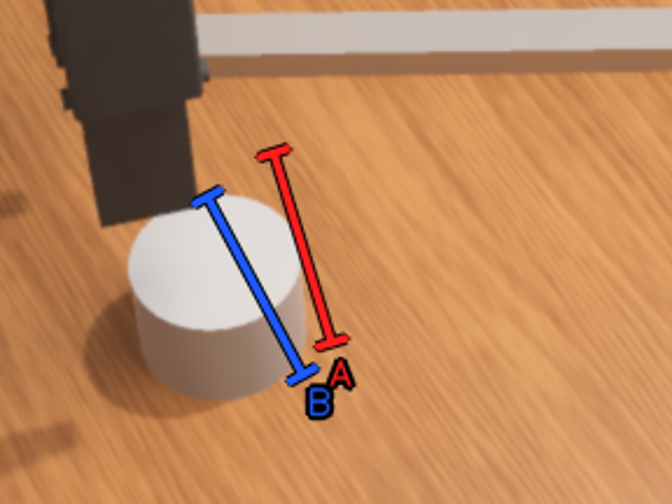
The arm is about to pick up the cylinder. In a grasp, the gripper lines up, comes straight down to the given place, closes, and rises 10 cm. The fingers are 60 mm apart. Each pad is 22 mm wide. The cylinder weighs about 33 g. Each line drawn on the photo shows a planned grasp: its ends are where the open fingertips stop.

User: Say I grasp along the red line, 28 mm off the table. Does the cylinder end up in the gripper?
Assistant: No.
